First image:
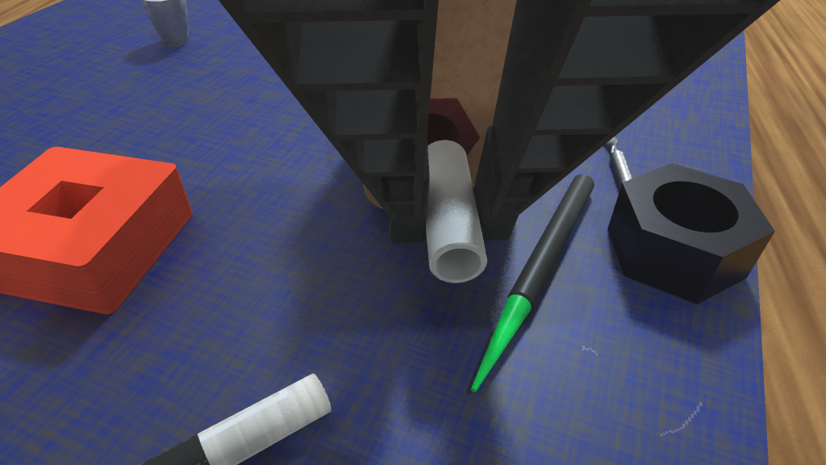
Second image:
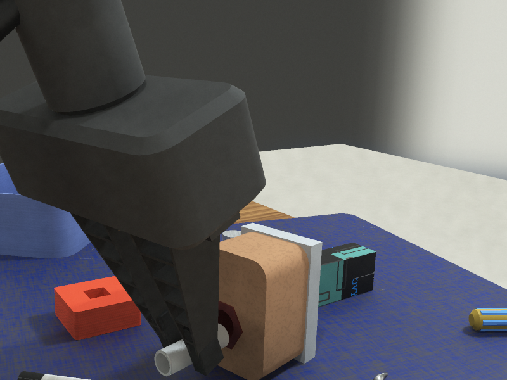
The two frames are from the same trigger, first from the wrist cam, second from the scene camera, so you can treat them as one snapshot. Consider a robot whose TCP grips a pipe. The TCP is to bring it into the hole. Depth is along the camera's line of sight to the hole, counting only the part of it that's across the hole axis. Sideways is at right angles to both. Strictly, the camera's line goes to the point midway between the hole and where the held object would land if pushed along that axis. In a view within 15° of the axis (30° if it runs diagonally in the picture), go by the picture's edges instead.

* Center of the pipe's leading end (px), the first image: (443, 160)
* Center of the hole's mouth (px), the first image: (429, 139)
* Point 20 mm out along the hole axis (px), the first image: (435, 177)
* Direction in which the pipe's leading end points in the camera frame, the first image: [-0.05, -0.68, 0.73]
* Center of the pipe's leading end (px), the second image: (220, 335)
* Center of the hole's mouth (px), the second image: (222, 324)
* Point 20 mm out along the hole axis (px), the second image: (199, 335)
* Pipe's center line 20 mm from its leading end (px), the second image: (196, 347)
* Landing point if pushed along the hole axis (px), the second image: (226, 332)
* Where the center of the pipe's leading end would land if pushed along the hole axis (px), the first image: (441, 149)

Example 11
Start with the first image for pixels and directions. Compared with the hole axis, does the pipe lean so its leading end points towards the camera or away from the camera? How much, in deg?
0.3 degrees towards

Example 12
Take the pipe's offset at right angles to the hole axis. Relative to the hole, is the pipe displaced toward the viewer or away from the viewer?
Away from the viewer

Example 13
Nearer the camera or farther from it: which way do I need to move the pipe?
Nearer the camera.

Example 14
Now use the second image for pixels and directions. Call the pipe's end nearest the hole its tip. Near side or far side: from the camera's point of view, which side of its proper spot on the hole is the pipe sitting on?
Near side

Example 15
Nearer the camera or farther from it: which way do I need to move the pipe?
Farther from it.

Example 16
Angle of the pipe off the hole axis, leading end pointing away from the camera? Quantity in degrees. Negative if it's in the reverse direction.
-0.9

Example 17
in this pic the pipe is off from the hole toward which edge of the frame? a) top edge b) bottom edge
b

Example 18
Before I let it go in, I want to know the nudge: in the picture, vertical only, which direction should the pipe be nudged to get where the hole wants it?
Up
